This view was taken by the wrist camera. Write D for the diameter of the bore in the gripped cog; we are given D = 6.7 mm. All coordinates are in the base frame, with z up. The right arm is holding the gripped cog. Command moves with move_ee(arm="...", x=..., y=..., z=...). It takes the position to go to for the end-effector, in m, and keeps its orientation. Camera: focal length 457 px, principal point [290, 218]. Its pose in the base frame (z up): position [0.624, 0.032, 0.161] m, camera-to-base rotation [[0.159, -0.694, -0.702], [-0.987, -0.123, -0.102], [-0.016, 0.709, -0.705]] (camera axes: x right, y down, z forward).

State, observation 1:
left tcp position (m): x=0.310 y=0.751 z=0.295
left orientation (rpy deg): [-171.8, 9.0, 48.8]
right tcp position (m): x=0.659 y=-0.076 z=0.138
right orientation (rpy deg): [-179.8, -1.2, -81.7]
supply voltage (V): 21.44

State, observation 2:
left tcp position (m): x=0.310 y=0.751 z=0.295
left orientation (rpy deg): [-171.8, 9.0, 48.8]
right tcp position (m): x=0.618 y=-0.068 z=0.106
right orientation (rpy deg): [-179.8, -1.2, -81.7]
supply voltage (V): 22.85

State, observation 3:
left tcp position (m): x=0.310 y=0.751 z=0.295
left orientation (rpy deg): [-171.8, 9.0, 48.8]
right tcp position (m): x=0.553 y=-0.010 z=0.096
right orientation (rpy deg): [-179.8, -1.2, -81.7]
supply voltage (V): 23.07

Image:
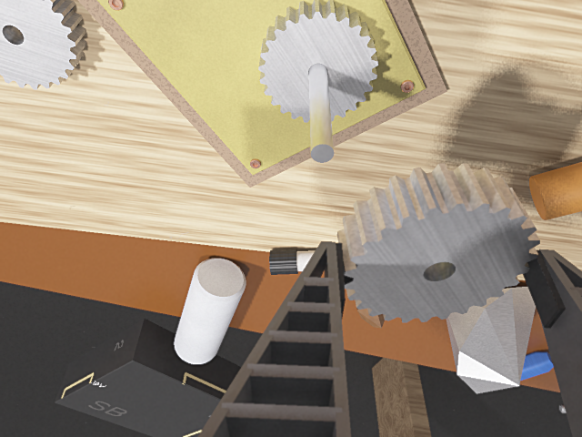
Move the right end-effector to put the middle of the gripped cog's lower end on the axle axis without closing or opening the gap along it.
move_ee(arm="right", x=0.550, y=0.012, z=0.096)

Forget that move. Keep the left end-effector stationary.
move_ee(arm="left", x=0.310, y=0.751, z=0.295)
